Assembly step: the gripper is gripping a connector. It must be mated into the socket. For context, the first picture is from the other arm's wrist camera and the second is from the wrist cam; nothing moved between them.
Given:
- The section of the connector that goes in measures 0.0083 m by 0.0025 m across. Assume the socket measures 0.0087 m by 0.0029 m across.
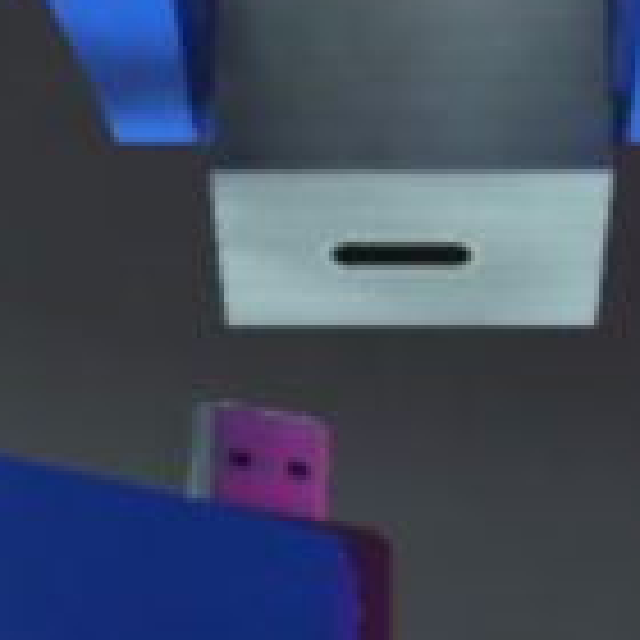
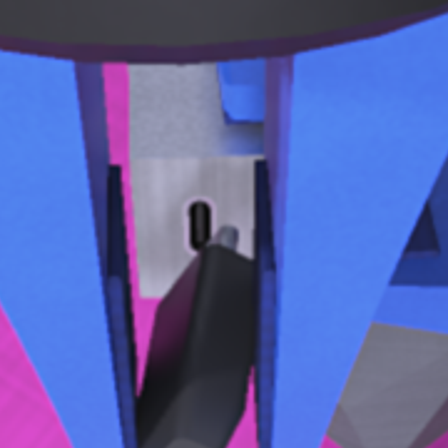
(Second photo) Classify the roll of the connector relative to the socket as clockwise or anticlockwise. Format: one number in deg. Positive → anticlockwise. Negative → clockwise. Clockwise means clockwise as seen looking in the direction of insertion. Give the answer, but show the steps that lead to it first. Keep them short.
Across its tip, its midline runs from [207, 242] to [226, 251]
Matched to the socket, that would run from [206, 245] to [227, 247]
So it's rolled about 30° clockwise
Answer: -30

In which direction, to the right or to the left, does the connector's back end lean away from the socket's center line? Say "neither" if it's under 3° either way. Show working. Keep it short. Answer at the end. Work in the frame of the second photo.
Tip at [217, 246]
20 mm back along its center line: [195, 374]
If it were straight, that would be at [223, 374]
The difference has a component of 27.9 px to the left
At about 9.03 px/mm, that's 27.9 / 9.03 = 3.1 mm
Its back end leans asin(3.1 / 20) = 9° that way, so its tip points to the right
Answer: left

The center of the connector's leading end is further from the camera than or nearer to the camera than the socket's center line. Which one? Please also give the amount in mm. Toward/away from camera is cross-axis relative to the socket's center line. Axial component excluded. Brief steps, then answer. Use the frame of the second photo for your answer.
The second photo: tip at [217, 246], socket at [200, 226]
The first photo: tip at [260, 416], socket at [401, 254]
Let g be the gap along the axis, d the offset away from the second photo's camera, and s the offset to the right in the second photo
s ≈ 2.0 mm
In the second photo it looks 2.4 mm out along the axis: 0.68 g + 0.74 d - 0.01 s = 2.4
In the first photo it looks -8.1 mm across the axis (right is positive): 1.0 d - 0.02 s = -8.1
Solving: g = 12.3 mm, d = -8.1 mm
Answer: 8.1 mm nearer

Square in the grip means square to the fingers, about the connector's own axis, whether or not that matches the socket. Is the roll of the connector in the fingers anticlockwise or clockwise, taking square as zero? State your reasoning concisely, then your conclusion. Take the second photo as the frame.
Across its tip, its midline runs from [207, 242] to [226, 251]
Square in the fingers, that would run from [206, 245] to [227, 247]
So it's rolled about 30° clockwise
Answer: clockwise

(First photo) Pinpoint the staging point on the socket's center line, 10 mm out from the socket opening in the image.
[401, 397]

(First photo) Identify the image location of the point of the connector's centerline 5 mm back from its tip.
[258, 498]

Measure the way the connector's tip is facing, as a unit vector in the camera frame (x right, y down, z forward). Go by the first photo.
[0.00, -0.93, 0.37]

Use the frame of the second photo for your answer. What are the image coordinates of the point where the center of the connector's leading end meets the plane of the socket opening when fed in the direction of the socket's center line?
[213, 175]

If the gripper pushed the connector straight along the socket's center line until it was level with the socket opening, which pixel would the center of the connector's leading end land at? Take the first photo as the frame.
[266, 237]
